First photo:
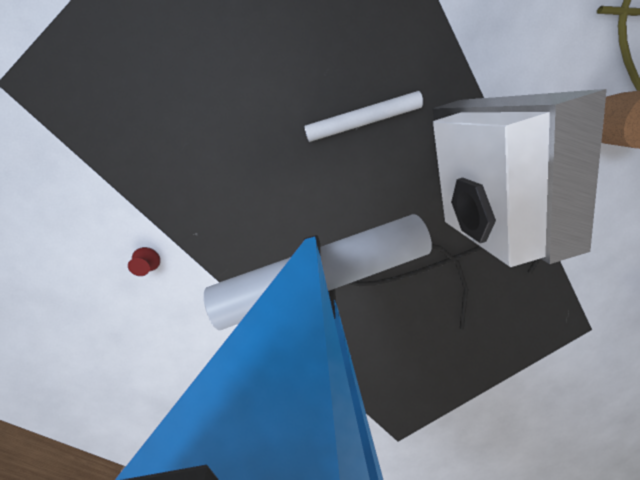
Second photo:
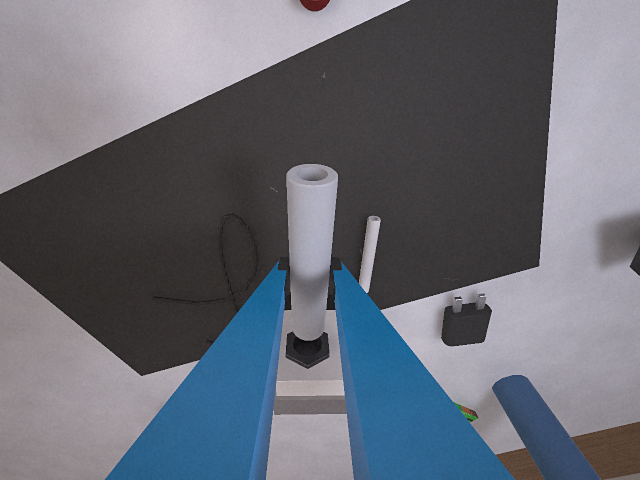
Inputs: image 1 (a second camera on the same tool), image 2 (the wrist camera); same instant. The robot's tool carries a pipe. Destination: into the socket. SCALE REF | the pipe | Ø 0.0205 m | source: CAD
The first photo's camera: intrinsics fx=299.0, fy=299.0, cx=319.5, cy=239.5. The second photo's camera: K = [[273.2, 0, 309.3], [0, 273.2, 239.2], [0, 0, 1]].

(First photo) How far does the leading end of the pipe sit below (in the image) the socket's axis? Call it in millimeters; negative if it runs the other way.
4

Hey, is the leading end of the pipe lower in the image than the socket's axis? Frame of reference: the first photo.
yes

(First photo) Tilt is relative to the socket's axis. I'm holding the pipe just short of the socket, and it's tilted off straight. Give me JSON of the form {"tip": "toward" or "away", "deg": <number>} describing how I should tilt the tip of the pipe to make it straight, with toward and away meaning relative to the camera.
{"tip": "toward", "deg": 7}

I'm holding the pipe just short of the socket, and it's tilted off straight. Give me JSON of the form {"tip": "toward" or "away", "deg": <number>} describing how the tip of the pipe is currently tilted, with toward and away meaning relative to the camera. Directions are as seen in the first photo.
{"tip": "away", "deg": 7}

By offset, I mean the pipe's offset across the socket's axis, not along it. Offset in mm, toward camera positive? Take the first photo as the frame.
9 mm

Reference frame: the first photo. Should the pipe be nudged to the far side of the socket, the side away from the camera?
Yes
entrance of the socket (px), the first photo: (467, 211)
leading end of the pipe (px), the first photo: (419, 234)
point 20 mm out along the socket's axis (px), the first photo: (429, 222)
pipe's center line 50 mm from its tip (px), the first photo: (322, 269)
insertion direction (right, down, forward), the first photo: [0.96, -0.29, -0.02]
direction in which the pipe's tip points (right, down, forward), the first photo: [0.94, -0.33, 0.09]
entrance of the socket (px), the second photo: (307, 343)
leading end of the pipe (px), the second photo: (308, 325)
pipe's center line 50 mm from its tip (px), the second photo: (309, 269)
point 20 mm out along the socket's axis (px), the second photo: (307, 324)
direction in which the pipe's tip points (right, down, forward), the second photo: [-0.02, 0.78, 0.63]
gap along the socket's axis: 29 mm
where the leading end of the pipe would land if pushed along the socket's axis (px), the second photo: (308, 355)
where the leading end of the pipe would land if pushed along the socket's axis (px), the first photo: (478, 216)

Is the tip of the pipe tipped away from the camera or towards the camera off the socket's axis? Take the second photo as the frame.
away

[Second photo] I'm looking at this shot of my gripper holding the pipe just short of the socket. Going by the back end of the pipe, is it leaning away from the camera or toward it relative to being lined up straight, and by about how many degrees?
Toward the camera, 7°
